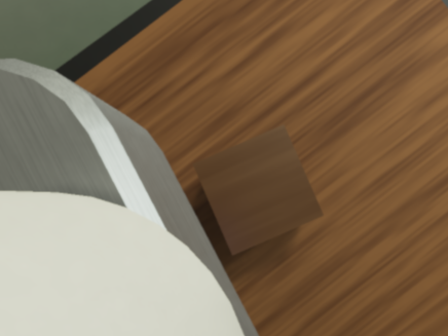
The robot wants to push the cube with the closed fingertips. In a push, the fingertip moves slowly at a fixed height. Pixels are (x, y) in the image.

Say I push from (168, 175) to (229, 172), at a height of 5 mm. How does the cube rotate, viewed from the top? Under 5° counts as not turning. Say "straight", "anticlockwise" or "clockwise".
clockwise
